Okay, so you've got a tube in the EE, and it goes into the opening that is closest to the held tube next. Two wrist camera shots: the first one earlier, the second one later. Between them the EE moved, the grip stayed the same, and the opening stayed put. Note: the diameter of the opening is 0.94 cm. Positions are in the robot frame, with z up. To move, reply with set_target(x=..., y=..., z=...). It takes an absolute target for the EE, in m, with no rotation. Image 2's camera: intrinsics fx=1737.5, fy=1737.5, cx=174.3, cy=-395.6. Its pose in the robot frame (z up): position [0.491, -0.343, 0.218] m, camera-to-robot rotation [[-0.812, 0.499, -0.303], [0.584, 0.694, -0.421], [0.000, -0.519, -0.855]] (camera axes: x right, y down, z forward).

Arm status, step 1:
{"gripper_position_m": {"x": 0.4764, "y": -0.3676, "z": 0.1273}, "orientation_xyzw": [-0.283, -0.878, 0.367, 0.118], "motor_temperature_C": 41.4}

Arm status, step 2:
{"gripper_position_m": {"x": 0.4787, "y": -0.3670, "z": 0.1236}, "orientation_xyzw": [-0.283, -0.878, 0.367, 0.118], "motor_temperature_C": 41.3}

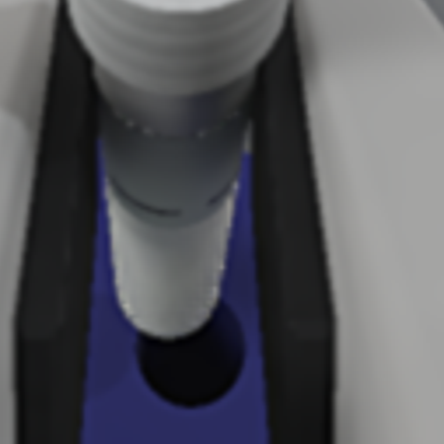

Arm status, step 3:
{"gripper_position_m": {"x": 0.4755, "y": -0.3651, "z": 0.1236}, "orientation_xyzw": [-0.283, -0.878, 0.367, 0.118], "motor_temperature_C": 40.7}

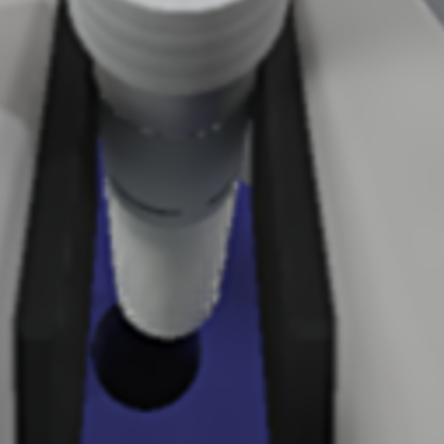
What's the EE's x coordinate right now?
0.4755 m
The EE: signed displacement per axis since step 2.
{"x": -0.0032, "y": 0.0019, "z": 0.0000}
